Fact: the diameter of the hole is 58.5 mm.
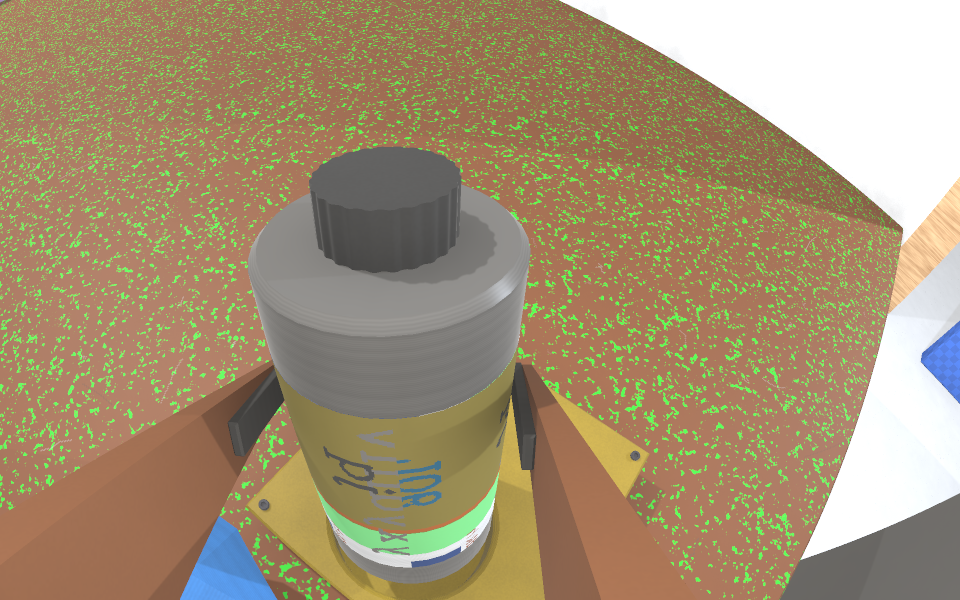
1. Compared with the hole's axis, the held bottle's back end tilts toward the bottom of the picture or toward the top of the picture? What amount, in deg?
15° up

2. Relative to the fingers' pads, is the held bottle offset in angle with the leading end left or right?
left

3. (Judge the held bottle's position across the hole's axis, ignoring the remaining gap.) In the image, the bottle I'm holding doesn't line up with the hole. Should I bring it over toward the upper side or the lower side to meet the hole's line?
lower

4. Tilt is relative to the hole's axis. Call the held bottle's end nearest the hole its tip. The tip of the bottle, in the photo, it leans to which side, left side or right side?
right
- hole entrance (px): (413, 519)
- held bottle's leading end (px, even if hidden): (411, 512)
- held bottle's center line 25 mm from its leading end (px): (407, 474)
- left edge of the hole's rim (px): (332, 512)
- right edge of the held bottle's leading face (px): (485, 512)
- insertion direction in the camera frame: [-0.15, 0.59, 0.79]

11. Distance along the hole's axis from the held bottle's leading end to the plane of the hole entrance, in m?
Unclear from nearly end-on: about 0.000 to 0.012 m. A side view would help.
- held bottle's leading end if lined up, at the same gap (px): (413, 515)
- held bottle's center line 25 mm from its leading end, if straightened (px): (413, 494)
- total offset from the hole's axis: 0.001 m
